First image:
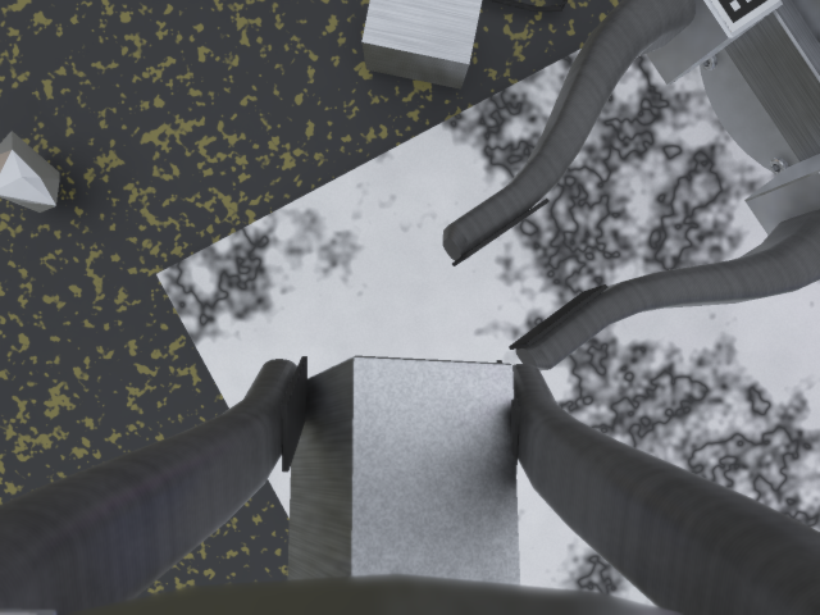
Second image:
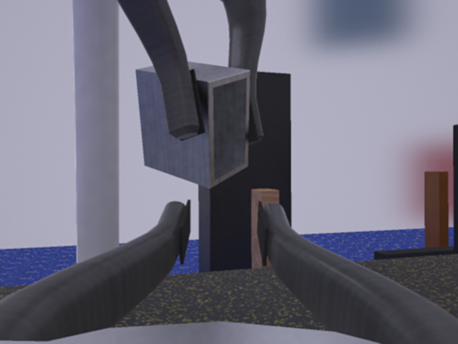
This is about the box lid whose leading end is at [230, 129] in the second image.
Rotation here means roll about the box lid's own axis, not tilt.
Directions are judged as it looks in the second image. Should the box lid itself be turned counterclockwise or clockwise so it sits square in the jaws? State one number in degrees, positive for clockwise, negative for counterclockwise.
20
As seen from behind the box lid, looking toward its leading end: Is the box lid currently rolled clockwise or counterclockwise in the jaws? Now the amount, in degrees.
clockwise, 20 degrees
